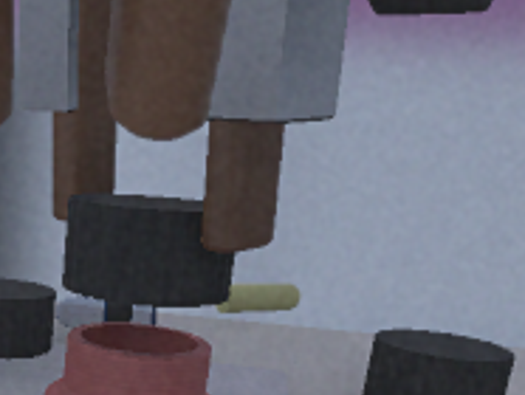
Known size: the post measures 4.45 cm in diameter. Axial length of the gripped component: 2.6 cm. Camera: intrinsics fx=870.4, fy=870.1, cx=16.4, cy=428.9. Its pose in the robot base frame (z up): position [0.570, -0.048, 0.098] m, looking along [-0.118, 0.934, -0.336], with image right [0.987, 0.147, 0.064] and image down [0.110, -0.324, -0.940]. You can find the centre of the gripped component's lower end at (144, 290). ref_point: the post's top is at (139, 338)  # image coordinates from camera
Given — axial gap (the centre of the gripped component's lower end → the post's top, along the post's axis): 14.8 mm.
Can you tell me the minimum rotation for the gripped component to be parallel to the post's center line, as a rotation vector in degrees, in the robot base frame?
[0, 0, 0]

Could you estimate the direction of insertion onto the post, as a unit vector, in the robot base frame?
[0.00, 0.00, -1.00]

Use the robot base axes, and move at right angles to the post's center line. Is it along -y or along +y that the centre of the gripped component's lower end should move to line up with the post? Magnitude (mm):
Unclear from this view: somewhere between 8.0 mm -y and 8.0 mm +y. A closer look or another angle would help.

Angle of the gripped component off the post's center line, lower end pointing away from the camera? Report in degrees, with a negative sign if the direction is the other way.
-0.1

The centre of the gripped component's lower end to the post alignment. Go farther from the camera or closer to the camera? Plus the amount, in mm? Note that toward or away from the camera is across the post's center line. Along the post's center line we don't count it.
Can't tell exactly from this view: somewhere between 3.0 mm closer and 14.0 mm farther. I'd look again from closer, or from another side.

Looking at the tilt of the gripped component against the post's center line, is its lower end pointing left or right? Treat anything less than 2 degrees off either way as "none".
none
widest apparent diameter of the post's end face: 139 px
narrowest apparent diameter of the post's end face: 31 px
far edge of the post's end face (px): (141, 323)
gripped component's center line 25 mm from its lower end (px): (153, 205)
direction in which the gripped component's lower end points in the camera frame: [-0.06, 0.94, 0.33]
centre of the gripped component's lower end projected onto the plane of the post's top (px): (139, 338)
